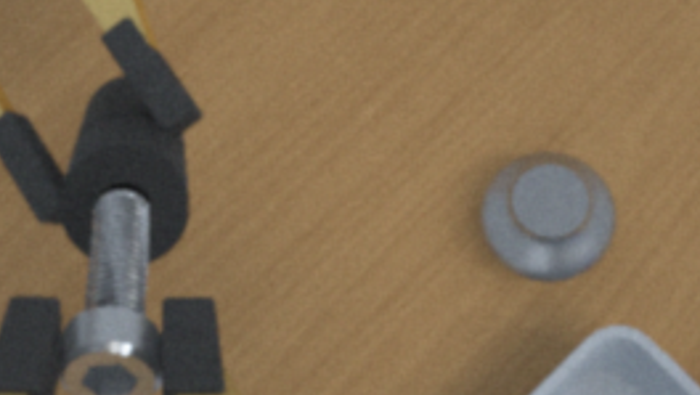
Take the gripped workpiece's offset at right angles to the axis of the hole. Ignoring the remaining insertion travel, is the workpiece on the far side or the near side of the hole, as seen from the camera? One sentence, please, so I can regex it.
It is on the near side.
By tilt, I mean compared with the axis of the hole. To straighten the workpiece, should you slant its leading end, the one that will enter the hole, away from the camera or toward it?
away
